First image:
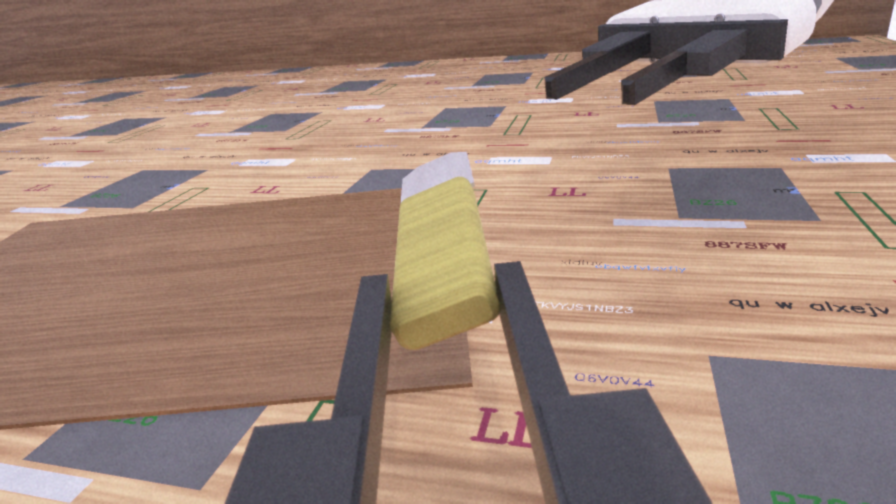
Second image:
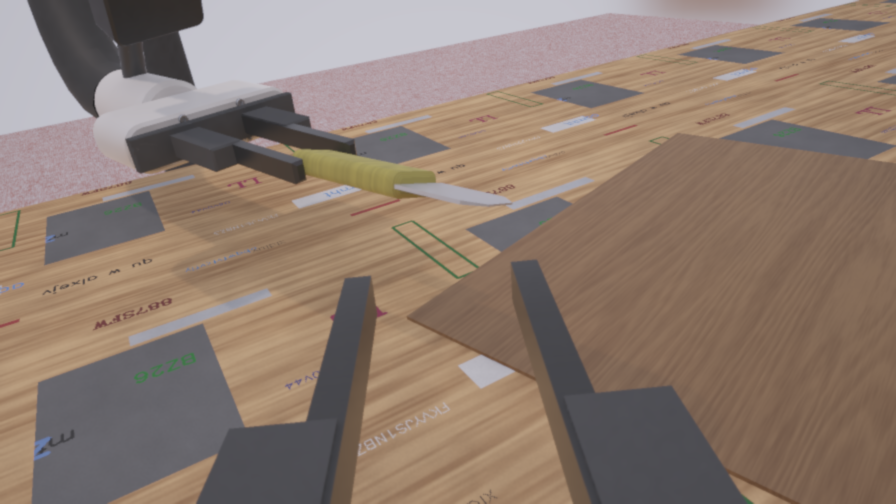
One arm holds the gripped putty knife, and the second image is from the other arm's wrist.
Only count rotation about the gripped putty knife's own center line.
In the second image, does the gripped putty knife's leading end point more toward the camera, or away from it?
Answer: Toward

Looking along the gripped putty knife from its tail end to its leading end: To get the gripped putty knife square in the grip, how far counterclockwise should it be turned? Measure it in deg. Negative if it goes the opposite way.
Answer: -18
